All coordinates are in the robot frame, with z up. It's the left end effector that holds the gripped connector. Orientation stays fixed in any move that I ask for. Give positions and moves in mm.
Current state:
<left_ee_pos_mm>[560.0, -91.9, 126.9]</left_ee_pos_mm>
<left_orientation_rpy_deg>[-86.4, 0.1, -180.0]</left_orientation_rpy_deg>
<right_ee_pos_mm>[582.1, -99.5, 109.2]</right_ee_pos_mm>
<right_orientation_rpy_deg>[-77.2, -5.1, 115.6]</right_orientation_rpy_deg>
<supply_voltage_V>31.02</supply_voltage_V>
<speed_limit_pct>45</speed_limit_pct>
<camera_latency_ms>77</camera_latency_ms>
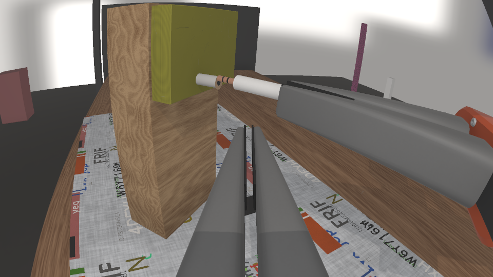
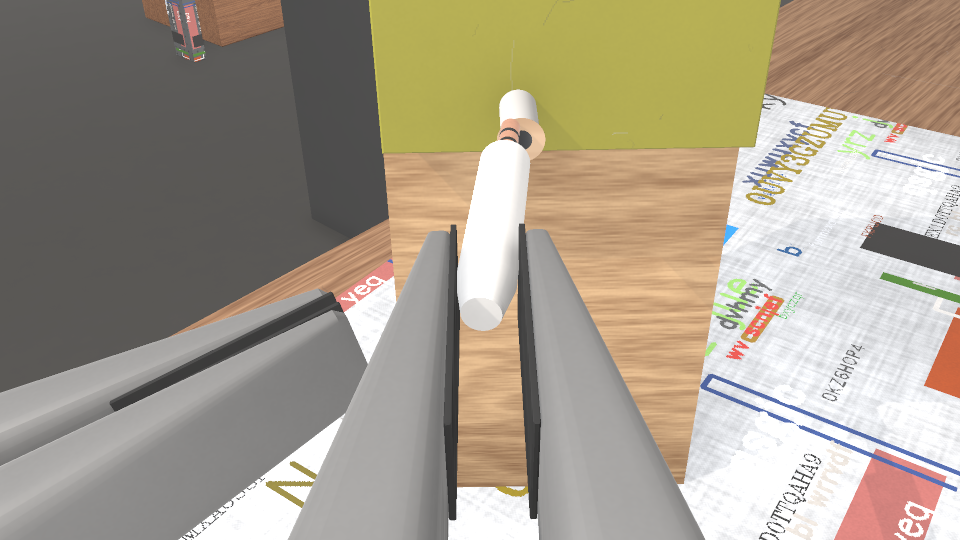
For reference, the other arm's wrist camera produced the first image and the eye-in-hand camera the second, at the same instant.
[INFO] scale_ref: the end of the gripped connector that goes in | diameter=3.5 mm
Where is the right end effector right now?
[582.1, -99.5, 109.2]

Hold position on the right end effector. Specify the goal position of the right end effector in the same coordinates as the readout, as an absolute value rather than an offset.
[582.1, -99.5, 109.2]
